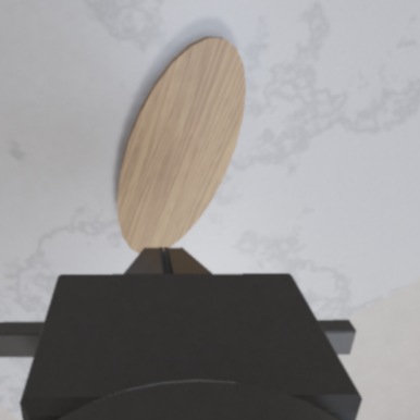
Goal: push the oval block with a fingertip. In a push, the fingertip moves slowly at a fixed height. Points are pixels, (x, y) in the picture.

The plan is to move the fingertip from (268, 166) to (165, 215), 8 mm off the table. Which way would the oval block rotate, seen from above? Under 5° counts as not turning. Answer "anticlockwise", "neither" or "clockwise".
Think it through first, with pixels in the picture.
In the picture, it goes mostly left.
The center of mass is at (177, 155).
The push's line passes below the center of mass.
Pushing left, below the center of mass, turns it clockwise.
Answer: clockwise
